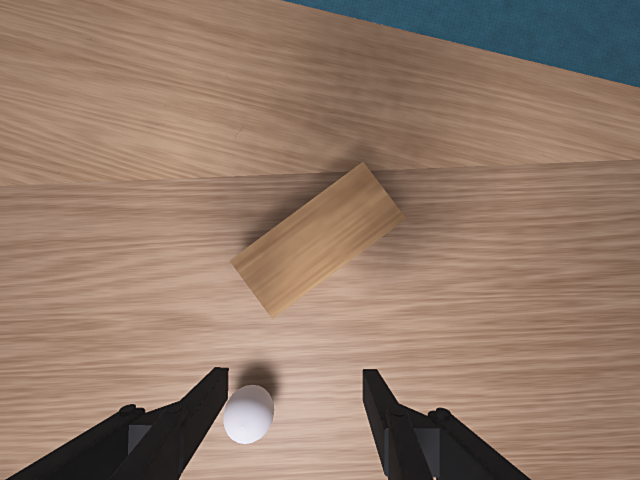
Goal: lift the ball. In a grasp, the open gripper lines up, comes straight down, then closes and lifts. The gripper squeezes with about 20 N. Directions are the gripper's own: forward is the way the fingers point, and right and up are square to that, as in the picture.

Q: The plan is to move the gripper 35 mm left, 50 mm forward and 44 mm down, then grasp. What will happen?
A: It's held firmly, and lifts cleanly.
